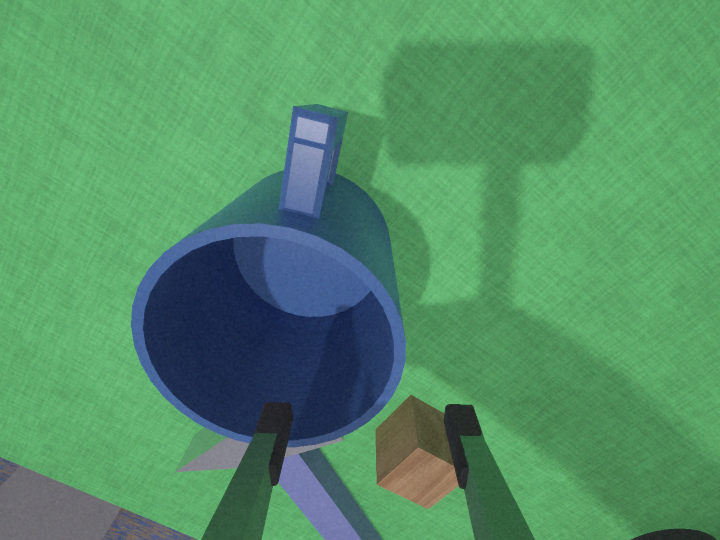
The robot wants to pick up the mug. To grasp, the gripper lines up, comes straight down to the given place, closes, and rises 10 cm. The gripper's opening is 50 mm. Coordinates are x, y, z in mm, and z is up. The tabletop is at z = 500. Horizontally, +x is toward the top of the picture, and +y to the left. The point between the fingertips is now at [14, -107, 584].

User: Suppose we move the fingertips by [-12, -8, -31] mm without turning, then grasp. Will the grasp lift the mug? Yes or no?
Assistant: No
